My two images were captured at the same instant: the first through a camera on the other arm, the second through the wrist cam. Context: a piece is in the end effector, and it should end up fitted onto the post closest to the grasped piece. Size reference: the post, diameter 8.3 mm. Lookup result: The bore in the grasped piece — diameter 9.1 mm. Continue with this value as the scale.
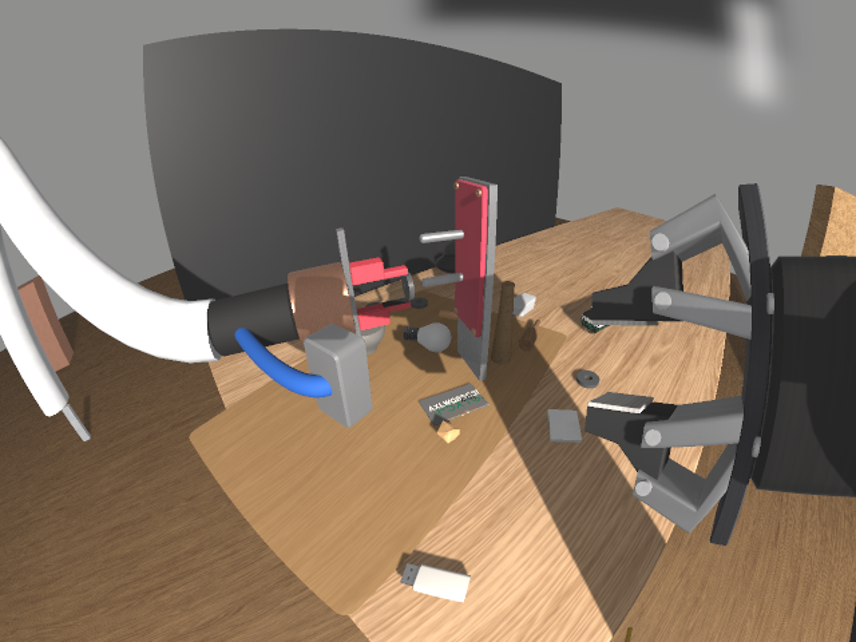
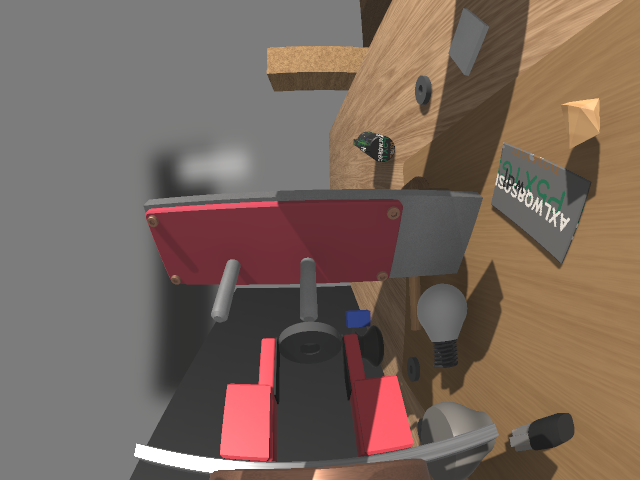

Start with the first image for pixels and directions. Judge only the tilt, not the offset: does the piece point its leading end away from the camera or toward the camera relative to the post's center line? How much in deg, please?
0°
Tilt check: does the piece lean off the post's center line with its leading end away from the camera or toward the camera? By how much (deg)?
0°
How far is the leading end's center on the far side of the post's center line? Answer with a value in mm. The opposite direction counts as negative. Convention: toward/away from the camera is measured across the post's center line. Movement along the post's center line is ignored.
0.0
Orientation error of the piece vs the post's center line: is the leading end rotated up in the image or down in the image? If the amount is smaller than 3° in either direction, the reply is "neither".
neither
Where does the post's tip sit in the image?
[421, 283]
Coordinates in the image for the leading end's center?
[410, 285]
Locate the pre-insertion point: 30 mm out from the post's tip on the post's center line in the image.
[390, 288]
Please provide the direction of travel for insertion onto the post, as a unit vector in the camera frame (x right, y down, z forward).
[0.94, -0.19, 0.27]
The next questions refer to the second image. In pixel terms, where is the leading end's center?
[309, 339]
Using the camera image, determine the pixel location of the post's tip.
[308, 319]
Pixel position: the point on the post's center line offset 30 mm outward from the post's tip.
[310, 379]
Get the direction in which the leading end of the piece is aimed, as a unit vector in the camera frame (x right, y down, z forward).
[-0.07, -0.57, 0.82]
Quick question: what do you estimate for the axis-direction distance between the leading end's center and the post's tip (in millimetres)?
11.0 mm
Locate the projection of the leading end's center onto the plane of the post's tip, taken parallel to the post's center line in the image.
[309, 319]
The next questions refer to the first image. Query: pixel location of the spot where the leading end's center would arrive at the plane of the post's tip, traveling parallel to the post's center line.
[421, 283]
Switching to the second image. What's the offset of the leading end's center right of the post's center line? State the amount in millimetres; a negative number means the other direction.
0.2
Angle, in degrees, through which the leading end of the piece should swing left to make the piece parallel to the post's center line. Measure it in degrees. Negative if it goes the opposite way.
-2
